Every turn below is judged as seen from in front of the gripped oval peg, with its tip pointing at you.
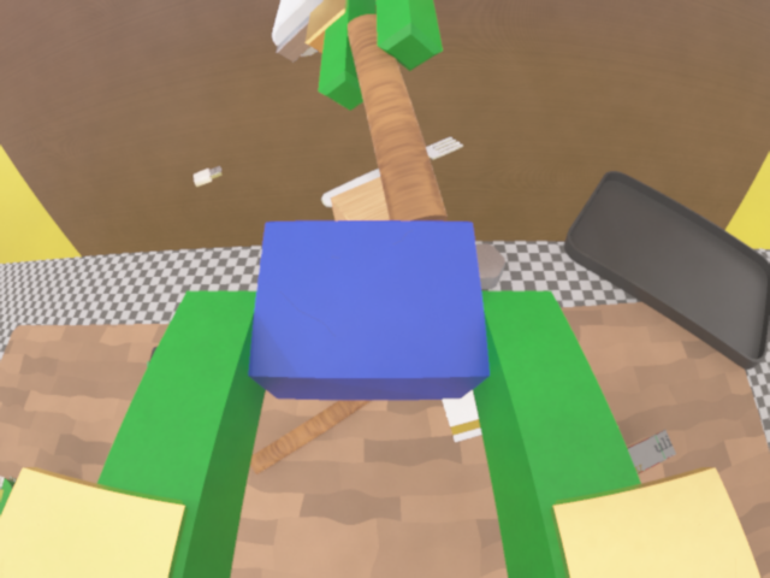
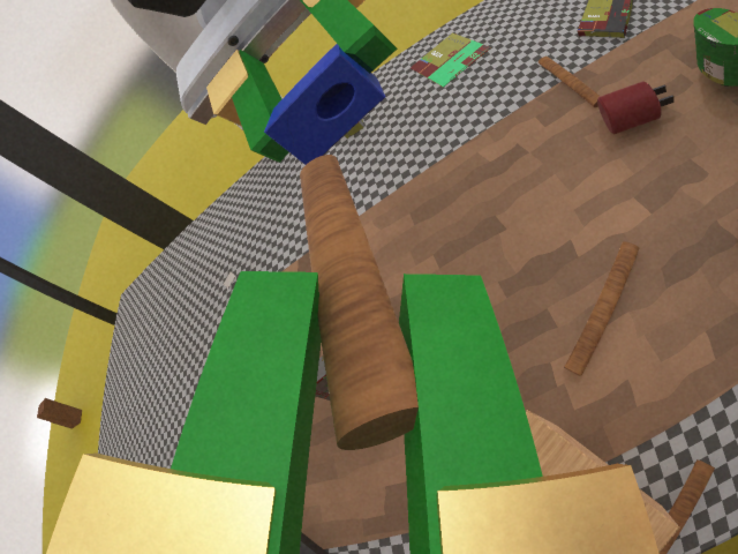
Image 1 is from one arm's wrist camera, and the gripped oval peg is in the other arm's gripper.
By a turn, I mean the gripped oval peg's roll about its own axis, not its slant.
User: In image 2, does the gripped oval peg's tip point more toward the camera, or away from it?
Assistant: Away
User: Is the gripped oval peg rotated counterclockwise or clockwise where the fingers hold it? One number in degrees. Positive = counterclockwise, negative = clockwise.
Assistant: -28
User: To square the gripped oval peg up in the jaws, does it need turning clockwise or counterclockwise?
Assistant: Counterclockwise
